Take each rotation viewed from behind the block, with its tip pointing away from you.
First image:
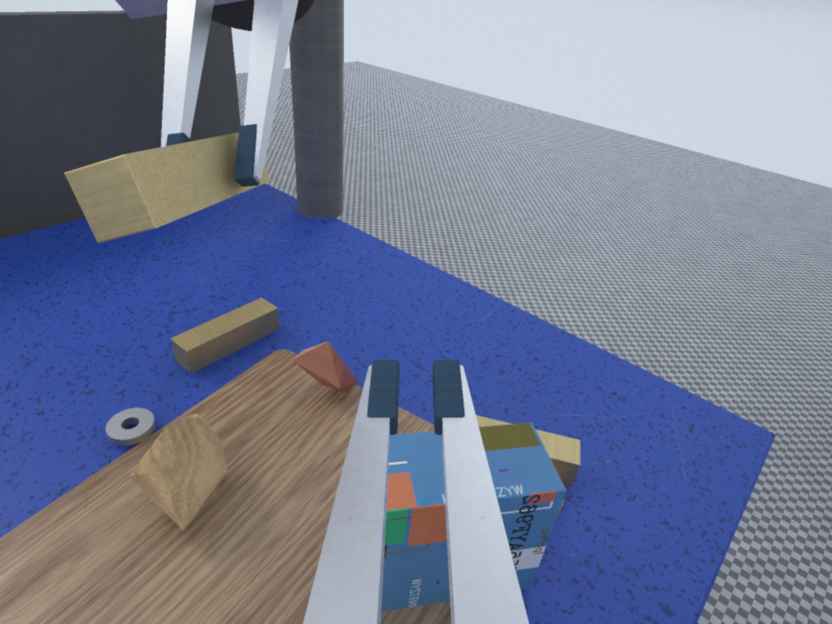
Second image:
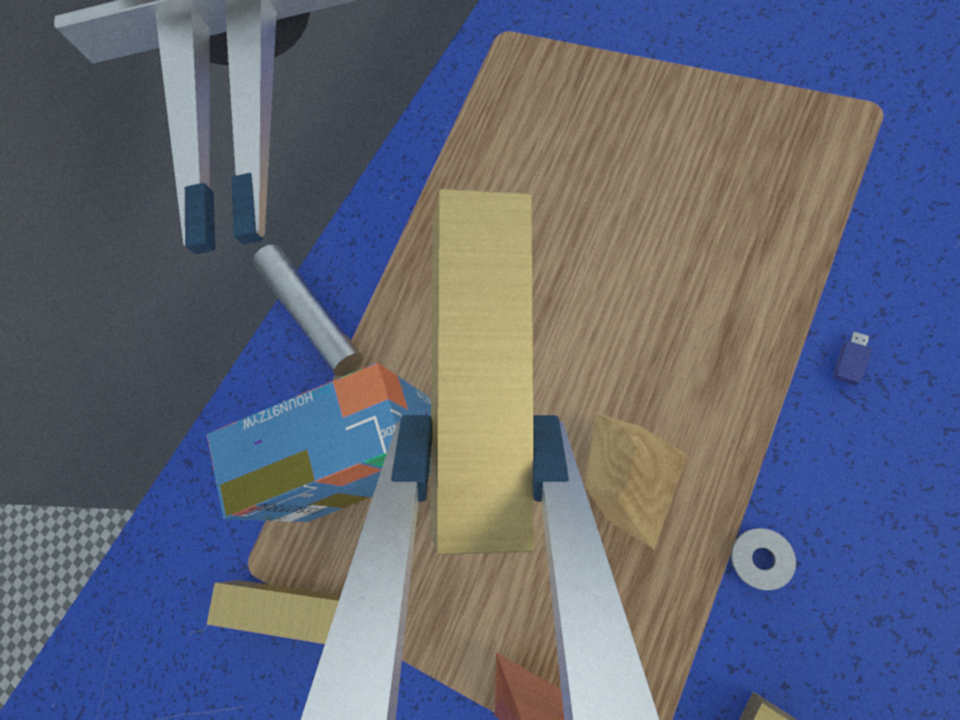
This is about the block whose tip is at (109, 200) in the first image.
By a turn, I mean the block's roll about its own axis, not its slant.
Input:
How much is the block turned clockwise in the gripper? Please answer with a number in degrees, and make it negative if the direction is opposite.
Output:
+8.6
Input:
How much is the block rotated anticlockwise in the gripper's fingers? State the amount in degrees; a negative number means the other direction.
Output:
-8.6
